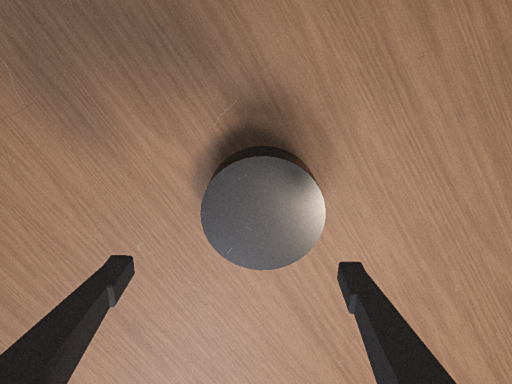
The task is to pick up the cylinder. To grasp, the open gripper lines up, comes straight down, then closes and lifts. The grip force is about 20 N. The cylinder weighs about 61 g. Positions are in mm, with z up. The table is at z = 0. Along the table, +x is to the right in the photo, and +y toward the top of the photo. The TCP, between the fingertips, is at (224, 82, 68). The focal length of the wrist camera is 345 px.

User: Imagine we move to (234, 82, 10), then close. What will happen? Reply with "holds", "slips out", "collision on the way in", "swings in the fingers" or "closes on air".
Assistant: holds
